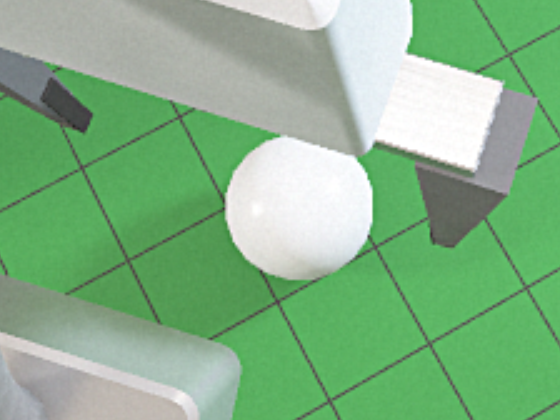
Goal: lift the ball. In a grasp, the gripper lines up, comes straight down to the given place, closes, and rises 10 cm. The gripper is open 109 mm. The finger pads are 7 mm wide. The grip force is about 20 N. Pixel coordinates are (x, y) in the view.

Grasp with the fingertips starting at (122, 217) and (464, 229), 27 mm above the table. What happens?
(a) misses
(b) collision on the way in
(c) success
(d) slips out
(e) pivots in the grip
c
